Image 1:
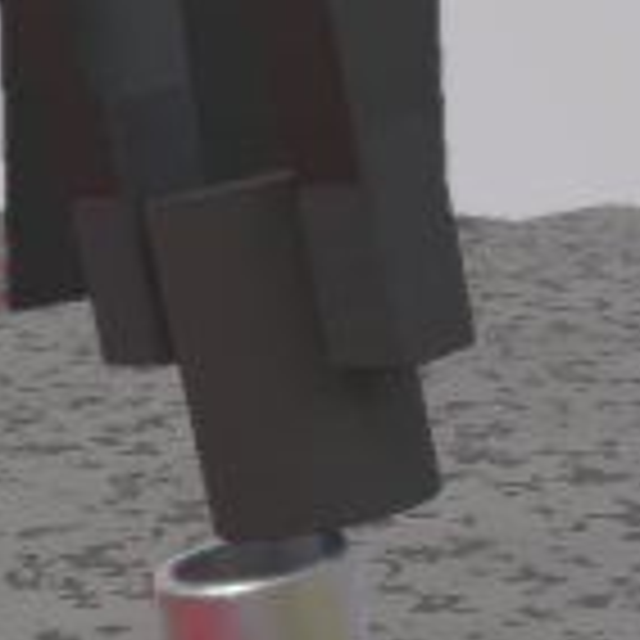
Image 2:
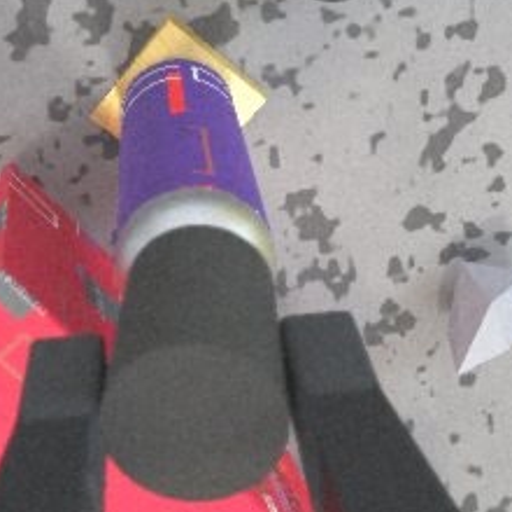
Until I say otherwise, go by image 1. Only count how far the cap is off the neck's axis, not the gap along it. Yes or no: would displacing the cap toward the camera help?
Yes
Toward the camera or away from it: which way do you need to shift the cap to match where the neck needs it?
Toward
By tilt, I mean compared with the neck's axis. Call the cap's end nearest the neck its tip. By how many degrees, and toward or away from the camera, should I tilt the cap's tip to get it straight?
5.0 degrees, away from the camera.
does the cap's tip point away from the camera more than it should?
no
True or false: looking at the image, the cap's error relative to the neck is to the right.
True
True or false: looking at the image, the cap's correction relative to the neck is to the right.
False
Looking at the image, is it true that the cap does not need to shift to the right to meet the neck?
Yes
